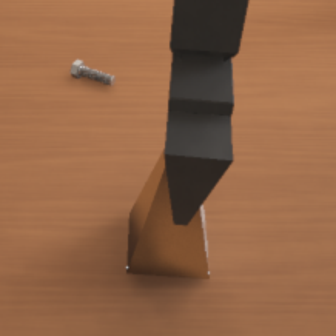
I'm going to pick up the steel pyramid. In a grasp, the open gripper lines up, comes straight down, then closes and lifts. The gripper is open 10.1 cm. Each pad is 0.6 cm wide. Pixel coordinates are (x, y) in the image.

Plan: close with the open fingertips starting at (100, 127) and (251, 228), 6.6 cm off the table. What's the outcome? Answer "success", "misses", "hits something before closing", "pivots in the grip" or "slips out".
slips out
